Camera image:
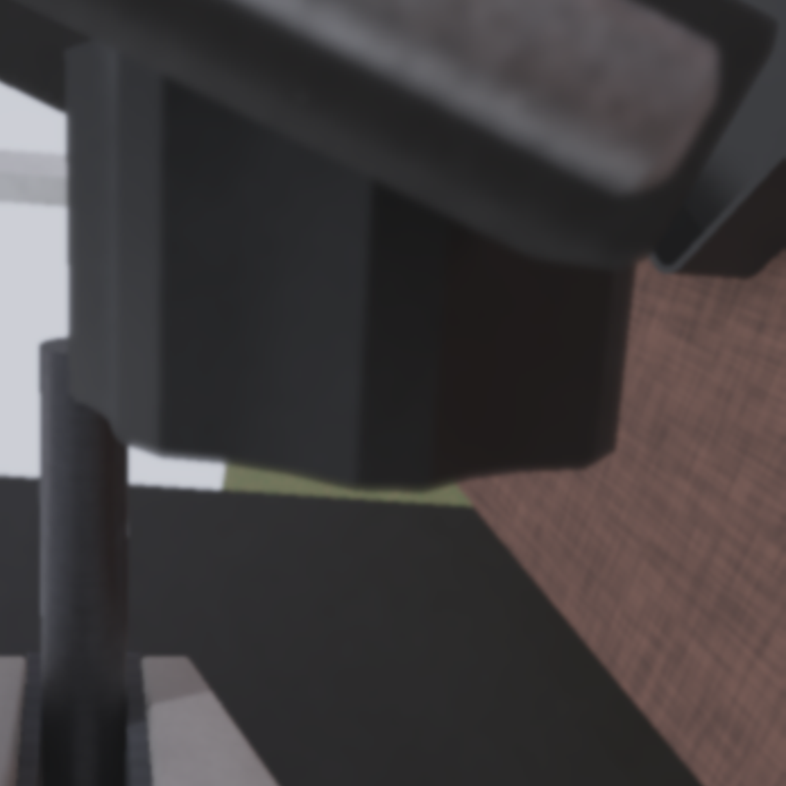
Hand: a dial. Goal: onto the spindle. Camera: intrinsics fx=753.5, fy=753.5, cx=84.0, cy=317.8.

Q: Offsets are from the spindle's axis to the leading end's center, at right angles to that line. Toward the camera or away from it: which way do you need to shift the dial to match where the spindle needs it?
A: Away

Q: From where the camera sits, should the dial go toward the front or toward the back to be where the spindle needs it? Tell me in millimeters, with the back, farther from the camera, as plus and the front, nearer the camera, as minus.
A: +17.3 mm
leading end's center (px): [317, 398]
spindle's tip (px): [84, 344]
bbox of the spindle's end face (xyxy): [38, 336, 130, 354]
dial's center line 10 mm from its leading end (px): [325, 206]
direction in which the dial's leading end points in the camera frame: [0.01, 0.99, 0.16]
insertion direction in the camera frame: [0.00, 0.99, 0.16]
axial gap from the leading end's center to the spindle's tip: 0.9 mm
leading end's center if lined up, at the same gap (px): [84, 332]
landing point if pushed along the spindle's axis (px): [316, 415]
